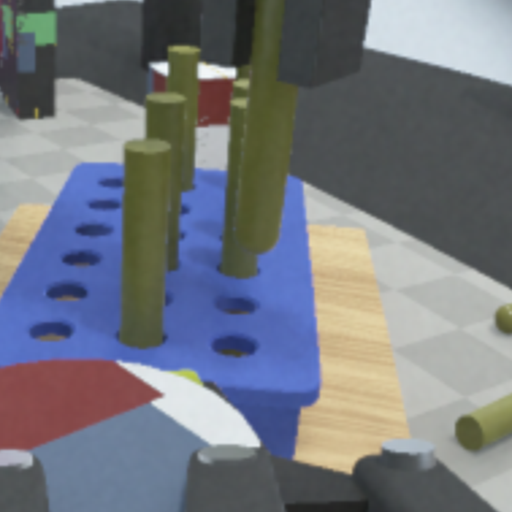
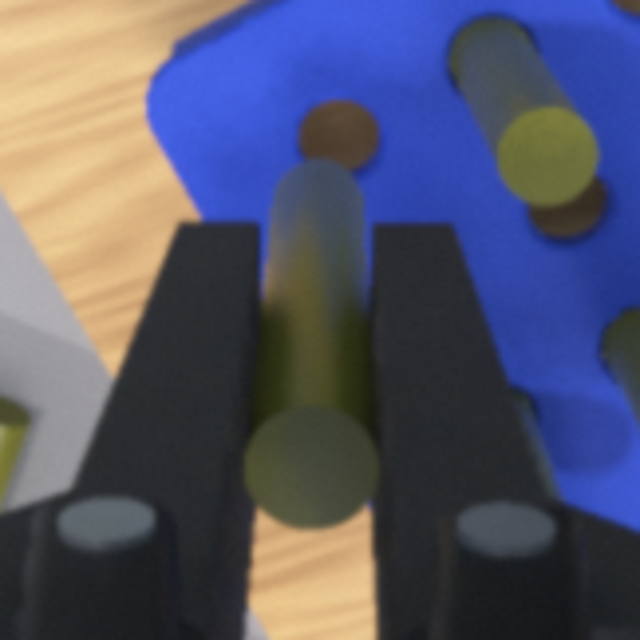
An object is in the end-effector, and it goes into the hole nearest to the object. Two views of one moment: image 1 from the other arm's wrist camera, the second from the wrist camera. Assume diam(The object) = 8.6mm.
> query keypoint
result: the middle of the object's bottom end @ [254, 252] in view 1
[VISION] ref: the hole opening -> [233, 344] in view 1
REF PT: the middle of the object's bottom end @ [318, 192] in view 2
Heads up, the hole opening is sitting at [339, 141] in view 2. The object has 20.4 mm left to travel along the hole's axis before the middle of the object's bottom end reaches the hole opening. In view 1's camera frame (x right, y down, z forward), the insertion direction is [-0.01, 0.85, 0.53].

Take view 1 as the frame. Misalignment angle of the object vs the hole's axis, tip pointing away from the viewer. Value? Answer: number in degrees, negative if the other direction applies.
1
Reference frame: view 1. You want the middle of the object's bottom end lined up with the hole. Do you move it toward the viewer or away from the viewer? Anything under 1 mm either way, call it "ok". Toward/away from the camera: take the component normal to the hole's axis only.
Away
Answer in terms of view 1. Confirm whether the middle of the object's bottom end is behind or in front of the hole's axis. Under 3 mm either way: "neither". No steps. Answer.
neither
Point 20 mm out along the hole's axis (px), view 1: [241, 250]
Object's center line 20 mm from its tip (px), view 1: [266, 150]
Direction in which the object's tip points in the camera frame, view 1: [-0.04, 0.84, 0.55]
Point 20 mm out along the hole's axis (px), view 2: [348, 193]
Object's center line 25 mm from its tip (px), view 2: [316, 276]
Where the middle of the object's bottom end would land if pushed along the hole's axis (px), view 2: [312, 139]
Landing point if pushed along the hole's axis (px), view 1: [245, 349]
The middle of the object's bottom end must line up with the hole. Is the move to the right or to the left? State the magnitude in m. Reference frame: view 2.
0.0029 m right
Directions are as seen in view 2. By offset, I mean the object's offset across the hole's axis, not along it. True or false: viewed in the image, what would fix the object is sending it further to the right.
True
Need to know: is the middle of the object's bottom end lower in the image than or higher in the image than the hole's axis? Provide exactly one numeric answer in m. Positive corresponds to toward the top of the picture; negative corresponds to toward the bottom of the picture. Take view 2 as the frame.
0.0002
